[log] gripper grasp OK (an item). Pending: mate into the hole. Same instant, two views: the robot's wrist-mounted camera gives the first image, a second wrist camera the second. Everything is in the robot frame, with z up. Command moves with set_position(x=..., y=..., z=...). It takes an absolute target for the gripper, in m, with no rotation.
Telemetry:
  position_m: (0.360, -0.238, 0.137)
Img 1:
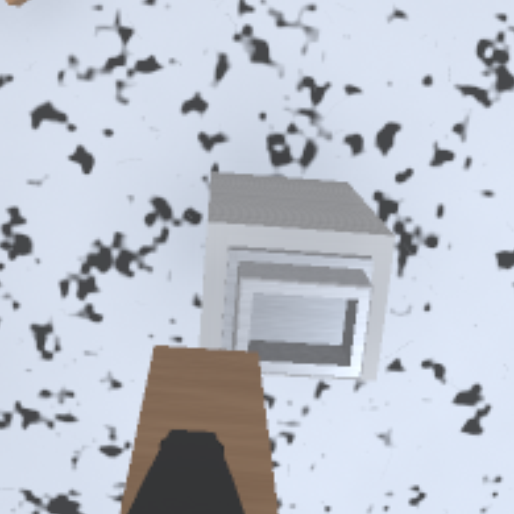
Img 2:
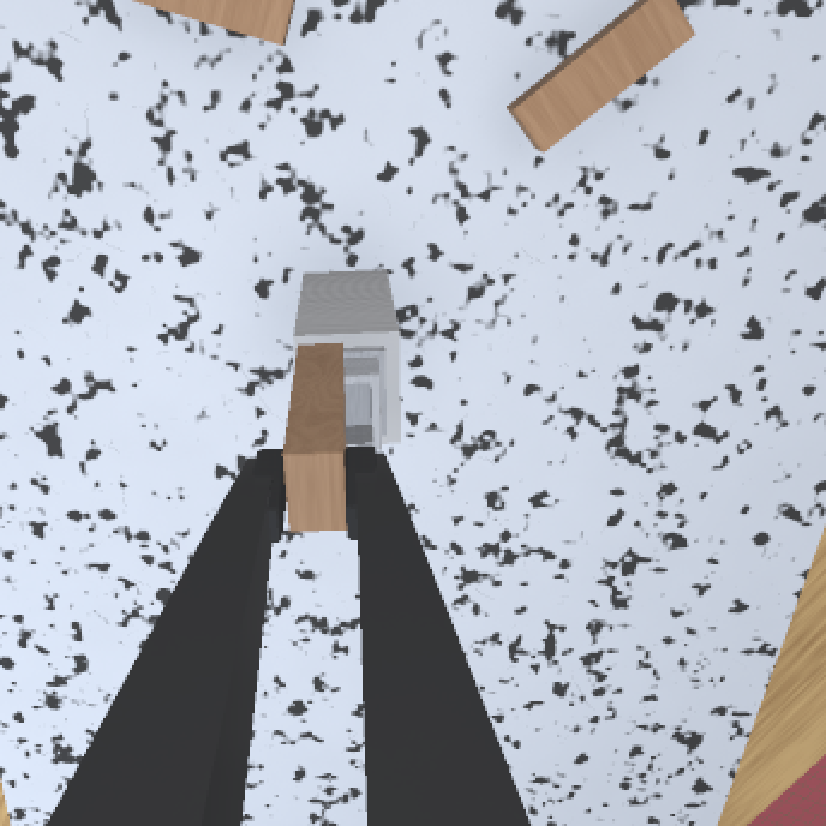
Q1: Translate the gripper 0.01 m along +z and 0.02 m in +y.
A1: set_position(x=0.360, y=-0.218, z=0.147)
